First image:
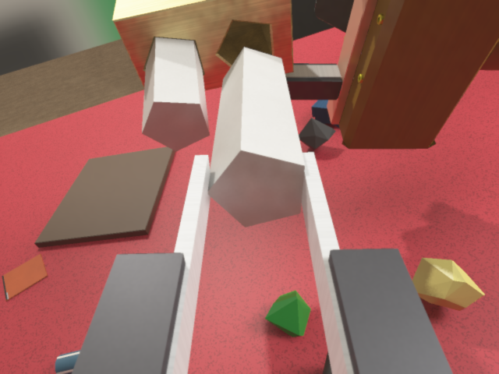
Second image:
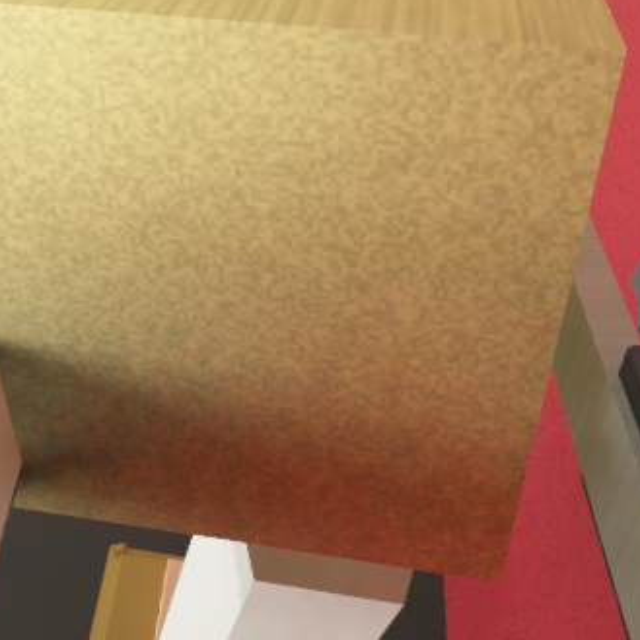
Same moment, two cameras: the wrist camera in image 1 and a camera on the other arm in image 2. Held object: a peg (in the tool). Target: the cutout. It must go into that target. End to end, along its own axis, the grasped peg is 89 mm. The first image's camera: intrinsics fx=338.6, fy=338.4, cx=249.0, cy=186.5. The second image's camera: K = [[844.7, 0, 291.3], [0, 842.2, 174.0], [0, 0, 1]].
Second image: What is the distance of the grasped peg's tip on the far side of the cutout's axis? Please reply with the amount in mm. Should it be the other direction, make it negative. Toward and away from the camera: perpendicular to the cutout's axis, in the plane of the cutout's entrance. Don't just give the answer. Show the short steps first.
The second image: tip at (331, 494), cutout at (308, 368)
The first image: tip at (255, 78), cutout at (247, 48)
Let g be the gap along the axis, d the offset away from the second image's camera, and s the offset to the right in the second image
s ≈ 3.6 mm
In the second image it looks 16.3 mm out along the axis: 0.71 g - 0.7 d + 0.02 s = 16.3
In the first image it looks -0.3 mm across the axis (right is positive): -0.98 d - 0.21 s = -0.3
Solving: g = 22.4 mm, d = -0.5 mm
=> -0.5
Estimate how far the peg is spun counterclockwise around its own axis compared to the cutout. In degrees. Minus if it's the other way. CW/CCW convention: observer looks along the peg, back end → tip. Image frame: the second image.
-7
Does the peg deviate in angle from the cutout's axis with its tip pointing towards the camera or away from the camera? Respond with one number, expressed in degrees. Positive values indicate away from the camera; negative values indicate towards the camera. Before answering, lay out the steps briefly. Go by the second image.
Tip at (331, 494)
30 mm back along its center line: (282, 590)
If it were straight, that would be at (324, 622)
The difference has a component of 25.5 px away from the camera
At about 6.18 px/mm, that's 25.5 / 6.18 = 4.1 mm
Its back end leans asin(4.1 / 30) = 8° that way, so its tip points towards the camera
=> -8
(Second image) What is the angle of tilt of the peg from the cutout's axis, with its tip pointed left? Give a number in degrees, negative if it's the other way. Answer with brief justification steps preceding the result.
Tip at (331, 494)
30 mm back along its center line: (282, 590)
If it were straight, that would be at (324, 622)
The difference has a component of 43.3 px left
At about 6.48 px/mm, that's 43.3 / 6.48 = 6.7 mm
Its back end leans asin(6.7 / 30) = 13° that way, so its tip points right
=> -13
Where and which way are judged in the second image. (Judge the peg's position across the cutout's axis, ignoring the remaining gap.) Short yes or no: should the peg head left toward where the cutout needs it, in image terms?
Yes
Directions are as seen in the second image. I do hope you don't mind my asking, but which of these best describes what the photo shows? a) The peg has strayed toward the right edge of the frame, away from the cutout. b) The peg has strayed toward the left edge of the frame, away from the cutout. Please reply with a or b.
a
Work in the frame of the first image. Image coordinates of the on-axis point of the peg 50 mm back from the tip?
(257, 127)
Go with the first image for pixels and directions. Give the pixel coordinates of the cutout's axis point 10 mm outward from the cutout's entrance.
(250, 58)
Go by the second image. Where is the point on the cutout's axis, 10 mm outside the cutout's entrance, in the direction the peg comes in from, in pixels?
(306, 426)
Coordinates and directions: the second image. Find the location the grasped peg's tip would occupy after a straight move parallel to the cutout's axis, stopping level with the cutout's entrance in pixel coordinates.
(338, 372)
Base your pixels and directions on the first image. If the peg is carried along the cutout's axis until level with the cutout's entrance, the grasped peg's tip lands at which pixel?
(248, 54)
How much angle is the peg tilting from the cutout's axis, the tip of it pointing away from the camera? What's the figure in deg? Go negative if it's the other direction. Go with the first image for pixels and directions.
14
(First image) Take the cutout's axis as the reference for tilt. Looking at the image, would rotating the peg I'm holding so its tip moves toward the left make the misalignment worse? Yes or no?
No
